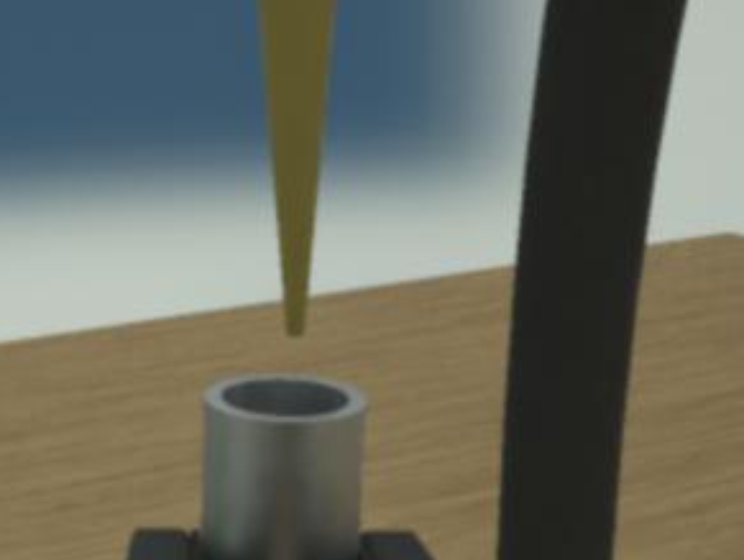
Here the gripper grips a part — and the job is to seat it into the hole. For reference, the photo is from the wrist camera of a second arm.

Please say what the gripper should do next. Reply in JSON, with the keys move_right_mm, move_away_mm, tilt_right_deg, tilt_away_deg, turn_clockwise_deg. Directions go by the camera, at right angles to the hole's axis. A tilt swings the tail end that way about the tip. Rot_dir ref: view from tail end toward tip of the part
{"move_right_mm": -0.7, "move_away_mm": -1.3, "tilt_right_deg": 2, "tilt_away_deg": 2, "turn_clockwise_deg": 0}
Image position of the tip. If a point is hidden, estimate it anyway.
(295, 334)
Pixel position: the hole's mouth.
(284, 397)
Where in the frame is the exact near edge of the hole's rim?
(284, 416)
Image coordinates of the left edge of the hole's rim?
(220, 394)
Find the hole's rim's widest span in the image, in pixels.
129 px
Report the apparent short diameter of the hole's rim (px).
37 px
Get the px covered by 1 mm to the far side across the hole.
3.2
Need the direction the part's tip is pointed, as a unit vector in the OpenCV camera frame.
[0.04, 0.95, 0.32]
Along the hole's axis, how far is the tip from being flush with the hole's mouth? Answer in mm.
5.6 mm
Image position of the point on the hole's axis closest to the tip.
(287, 337)
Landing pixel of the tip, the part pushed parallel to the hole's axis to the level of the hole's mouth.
(293, 393)
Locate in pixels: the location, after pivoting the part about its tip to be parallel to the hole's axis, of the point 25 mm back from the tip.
(306, 49)
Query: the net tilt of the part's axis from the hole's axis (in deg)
3.0°
